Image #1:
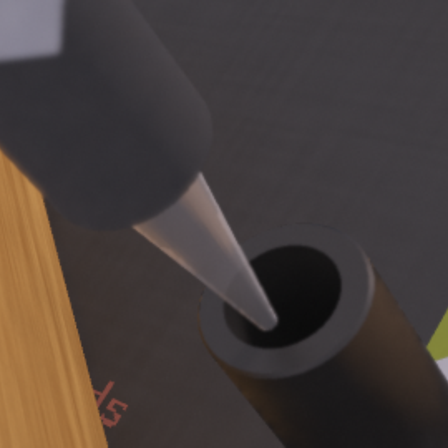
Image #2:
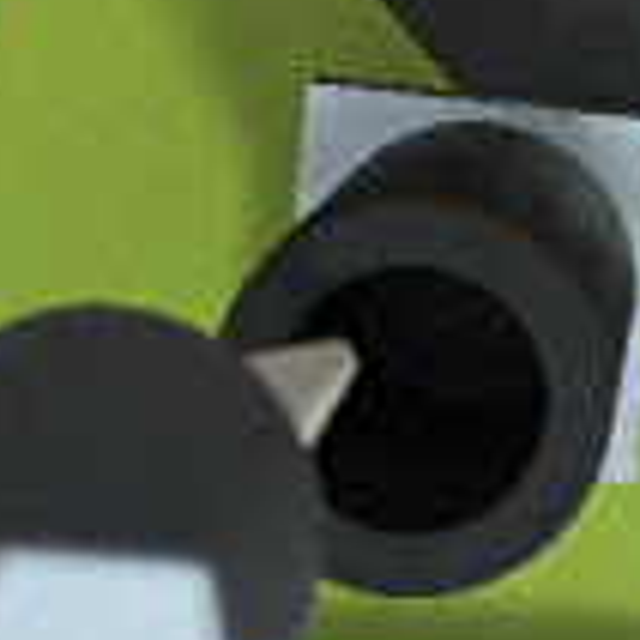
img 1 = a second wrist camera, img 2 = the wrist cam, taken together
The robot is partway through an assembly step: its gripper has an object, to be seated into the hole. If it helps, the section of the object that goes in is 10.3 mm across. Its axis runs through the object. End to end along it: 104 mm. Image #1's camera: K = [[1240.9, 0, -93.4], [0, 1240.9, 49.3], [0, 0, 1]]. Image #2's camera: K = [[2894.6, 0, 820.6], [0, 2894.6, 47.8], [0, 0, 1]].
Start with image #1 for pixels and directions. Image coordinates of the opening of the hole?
(281, 295)
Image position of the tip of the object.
(267, 321)
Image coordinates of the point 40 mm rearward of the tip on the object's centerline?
(100, 119)
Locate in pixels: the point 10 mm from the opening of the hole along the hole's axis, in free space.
(243, 243)
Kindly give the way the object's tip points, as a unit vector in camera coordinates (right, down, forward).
[0.55, 0.59, 0.58]
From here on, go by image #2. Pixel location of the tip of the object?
(335, 361)
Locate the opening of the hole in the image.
(410, 400)
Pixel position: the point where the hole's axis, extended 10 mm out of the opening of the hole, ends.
(387, 444)
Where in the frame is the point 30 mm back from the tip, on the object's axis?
(143, 497)
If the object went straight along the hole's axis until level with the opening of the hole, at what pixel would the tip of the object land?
(338, 356)
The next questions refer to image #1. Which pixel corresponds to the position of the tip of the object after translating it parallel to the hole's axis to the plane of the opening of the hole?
(272, 327)
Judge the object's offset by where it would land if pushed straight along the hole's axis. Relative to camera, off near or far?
Near
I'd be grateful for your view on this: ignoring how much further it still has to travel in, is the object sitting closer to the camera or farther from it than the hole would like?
closer
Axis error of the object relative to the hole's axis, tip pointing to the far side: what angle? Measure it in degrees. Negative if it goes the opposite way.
7
